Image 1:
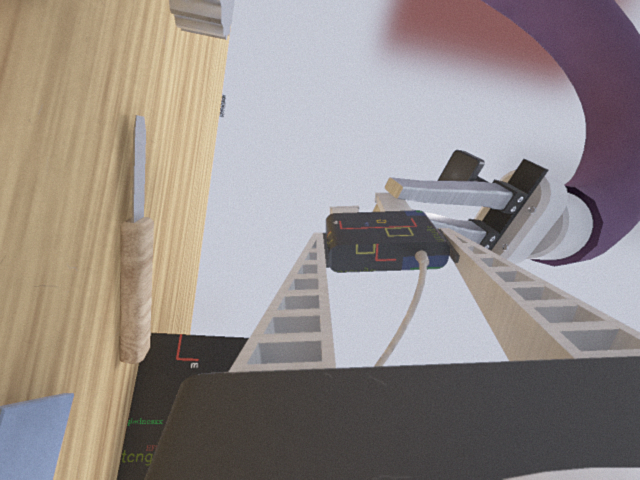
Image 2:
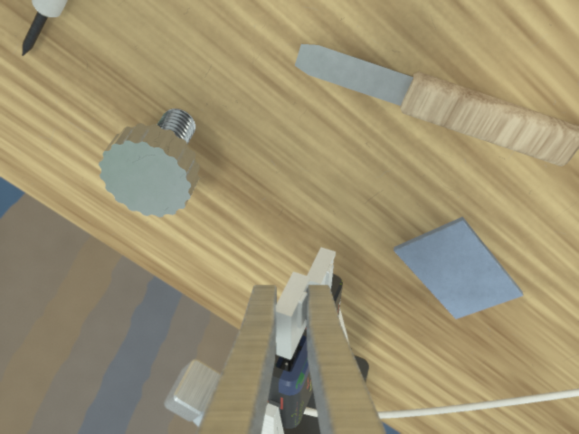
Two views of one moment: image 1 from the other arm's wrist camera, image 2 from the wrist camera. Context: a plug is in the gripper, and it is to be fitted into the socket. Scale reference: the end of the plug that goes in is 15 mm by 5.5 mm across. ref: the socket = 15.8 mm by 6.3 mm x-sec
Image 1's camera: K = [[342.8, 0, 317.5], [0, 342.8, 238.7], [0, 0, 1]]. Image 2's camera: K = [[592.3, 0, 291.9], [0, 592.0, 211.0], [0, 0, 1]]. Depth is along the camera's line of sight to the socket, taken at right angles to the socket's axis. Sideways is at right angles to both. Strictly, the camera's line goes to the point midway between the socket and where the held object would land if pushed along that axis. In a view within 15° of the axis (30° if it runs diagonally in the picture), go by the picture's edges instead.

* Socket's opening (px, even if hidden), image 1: (401, 221)
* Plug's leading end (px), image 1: (398, 215)
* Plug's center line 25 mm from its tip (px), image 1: (388, 198)
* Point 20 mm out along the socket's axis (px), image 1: (393, 206)
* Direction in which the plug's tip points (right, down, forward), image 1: [0.03, 0.48, -0.88]
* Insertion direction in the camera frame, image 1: [0.03, 0.48, -0.88]
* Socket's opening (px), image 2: (291, 351)
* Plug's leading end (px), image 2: (291, 339)
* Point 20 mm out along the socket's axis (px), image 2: (292, 319)
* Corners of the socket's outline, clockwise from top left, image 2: (291, 331), (307, 336), (291, 372), (274, 366)
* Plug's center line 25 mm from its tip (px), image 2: (292, 297)
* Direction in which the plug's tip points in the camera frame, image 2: [-0.01, 0.70, 0.72]
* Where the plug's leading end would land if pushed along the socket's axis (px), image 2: (291, 351)
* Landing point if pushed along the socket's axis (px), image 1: (401, 221)

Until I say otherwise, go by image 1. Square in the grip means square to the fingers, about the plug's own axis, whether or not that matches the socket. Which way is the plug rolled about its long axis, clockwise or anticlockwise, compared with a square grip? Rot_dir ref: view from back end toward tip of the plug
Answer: Clockwise

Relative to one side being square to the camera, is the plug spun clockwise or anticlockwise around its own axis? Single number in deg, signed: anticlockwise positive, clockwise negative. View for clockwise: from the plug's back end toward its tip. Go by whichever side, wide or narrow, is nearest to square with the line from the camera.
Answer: 30
